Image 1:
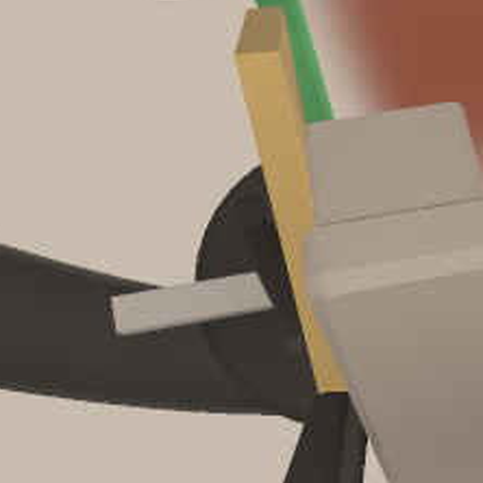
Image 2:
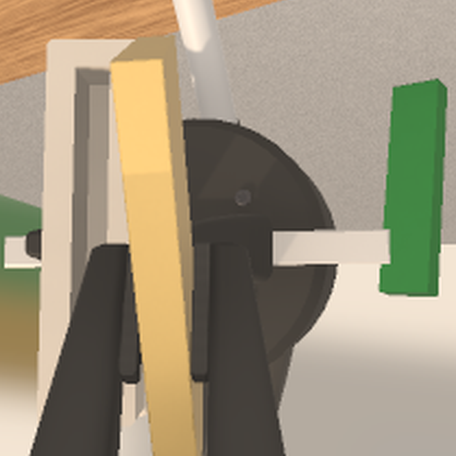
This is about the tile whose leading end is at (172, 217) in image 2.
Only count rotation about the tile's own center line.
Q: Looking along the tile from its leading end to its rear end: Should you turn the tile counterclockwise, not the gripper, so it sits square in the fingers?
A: Yes

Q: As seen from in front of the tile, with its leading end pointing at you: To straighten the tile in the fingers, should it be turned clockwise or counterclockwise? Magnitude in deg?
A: 3 degrees counterclockwise

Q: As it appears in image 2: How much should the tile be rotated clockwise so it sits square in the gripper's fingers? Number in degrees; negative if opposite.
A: 3

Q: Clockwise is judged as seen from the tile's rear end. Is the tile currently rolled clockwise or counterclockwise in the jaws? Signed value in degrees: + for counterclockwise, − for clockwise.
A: 3
